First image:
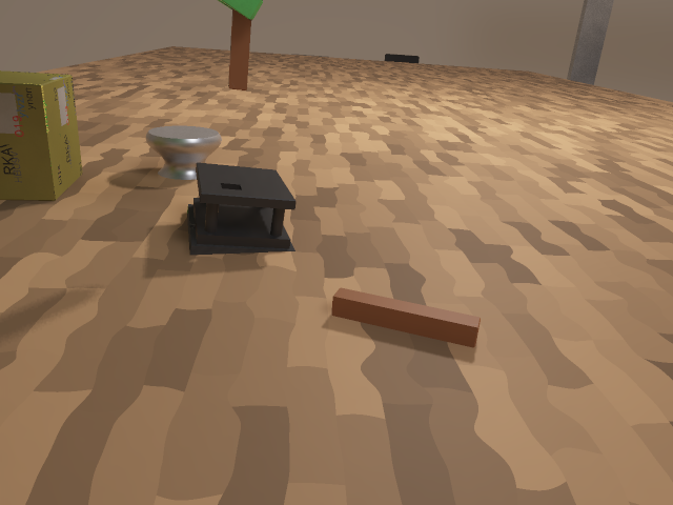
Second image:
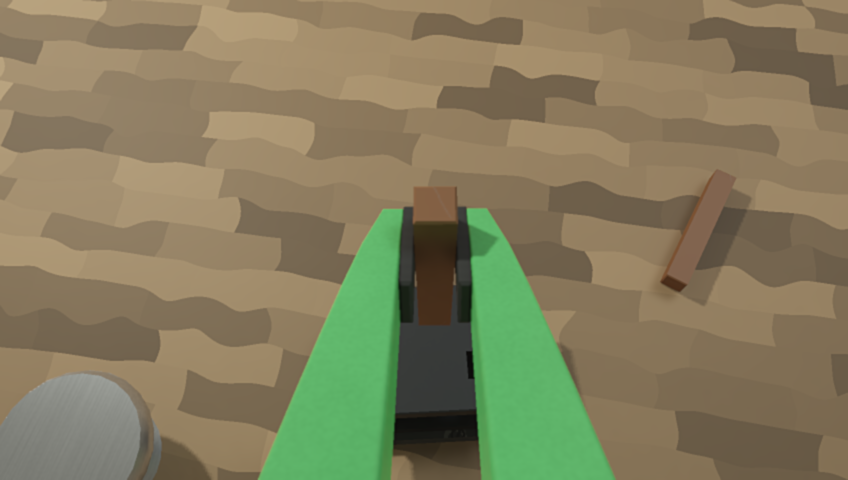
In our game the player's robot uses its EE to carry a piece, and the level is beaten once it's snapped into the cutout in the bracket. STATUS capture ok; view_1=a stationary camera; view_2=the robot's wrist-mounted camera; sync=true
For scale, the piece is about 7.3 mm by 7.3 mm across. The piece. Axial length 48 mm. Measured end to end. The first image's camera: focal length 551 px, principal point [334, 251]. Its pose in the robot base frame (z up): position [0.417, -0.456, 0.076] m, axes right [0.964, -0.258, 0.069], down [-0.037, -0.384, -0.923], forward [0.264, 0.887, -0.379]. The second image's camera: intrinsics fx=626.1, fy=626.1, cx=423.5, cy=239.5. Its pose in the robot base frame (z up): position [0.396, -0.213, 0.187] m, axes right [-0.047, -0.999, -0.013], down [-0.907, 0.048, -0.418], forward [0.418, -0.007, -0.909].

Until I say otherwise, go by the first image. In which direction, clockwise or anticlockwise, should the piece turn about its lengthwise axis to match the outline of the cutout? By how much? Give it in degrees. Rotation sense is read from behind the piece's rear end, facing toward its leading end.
anticlockwise, 3 deg
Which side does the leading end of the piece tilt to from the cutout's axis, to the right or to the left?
right
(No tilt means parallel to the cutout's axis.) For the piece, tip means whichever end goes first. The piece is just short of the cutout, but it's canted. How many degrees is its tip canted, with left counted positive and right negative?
-2°
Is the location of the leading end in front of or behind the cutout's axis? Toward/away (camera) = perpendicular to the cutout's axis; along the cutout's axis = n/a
behind
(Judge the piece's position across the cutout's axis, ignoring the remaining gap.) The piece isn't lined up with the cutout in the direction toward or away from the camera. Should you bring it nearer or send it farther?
Nearer
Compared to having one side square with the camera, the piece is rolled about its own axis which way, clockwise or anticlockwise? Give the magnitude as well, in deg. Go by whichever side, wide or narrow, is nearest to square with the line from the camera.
Can't tell exactly from this view: probably between 17 deg clockwise and 11 deg anticlockwise. A closer look or another angle would help.
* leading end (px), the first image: [237, 88]
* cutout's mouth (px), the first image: [231, 186]
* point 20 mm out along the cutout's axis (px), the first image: [235, 139]
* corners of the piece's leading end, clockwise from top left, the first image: [229, 87], [244, 88], [245, 90], [229, 88]
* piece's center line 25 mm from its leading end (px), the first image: [241, 24]
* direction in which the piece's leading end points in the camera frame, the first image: [-0.13, 0.92, 0.37]
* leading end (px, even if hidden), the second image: [434, 311]
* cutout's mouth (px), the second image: [481, 364]
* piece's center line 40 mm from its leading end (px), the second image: [435, 226]
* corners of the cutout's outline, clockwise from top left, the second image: [465, 351], [494, 349], [497, 377], [468, 379]
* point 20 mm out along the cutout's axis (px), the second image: [486, 338]
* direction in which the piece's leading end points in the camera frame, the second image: [0.01, 0.47, 0.88]
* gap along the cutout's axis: 38.4 mm
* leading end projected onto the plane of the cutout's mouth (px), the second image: [434, 365]
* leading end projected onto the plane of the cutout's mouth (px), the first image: [229, 178]
